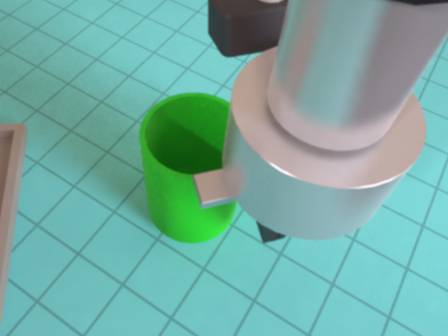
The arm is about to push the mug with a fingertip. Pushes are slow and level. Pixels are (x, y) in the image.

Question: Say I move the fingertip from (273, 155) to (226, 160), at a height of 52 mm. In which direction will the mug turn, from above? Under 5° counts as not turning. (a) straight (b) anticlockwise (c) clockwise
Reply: a
